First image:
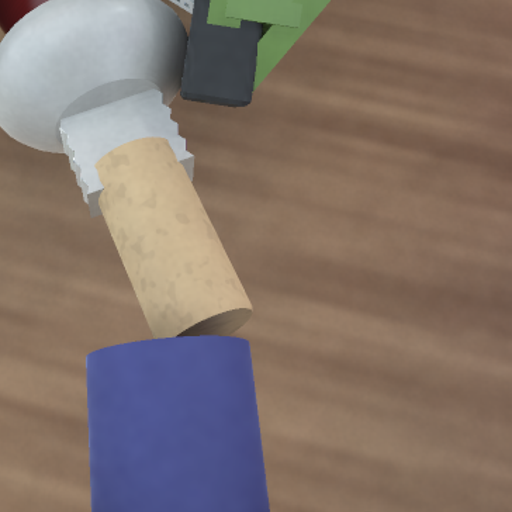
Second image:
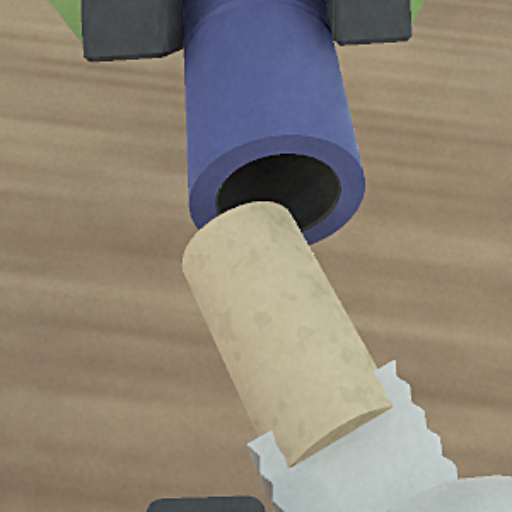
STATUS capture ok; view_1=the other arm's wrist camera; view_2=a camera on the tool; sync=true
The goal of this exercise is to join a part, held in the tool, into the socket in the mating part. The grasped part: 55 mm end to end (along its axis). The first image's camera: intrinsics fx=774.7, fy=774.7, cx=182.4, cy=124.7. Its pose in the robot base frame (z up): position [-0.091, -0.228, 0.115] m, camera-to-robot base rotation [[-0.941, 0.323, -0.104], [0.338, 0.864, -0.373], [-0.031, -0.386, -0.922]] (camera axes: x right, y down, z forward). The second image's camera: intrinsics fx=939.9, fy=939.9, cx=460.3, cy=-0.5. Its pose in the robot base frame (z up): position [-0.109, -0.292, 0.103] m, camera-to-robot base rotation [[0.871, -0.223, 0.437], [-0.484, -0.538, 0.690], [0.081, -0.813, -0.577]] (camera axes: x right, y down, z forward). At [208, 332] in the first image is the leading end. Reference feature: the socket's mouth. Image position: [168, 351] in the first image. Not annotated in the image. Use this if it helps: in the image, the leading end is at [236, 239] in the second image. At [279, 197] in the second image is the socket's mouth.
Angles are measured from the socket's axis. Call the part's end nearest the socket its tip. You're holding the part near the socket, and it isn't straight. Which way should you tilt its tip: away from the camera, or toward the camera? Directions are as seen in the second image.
away
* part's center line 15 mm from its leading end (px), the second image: [312, 389]
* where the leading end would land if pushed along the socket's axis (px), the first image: [209, 351]

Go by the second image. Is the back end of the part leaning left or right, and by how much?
Right, 18°
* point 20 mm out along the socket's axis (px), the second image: [307, 411]
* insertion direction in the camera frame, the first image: [0.09, 0.91, -0.41]
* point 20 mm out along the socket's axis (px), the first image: [152, 152]
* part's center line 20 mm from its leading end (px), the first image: [132, 166]
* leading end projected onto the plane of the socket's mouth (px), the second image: [235, 223]

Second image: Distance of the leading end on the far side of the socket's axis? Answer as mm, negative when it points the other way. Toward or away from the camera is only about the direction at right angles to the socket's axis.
3

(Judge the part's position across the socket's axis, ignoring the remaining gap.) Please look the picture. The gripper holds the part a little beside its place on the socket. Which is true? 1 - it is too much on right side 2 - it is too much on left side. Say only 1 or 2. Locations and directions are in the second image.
2

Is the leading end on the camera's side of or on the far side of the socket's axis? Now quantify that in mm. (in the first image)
3 mm to the far side

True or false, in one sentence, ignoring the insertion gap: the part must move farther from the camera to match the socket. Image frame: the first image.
False, it must not move farther from the camera.

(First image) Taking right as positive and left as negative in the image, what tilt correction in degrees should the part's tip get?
-18°
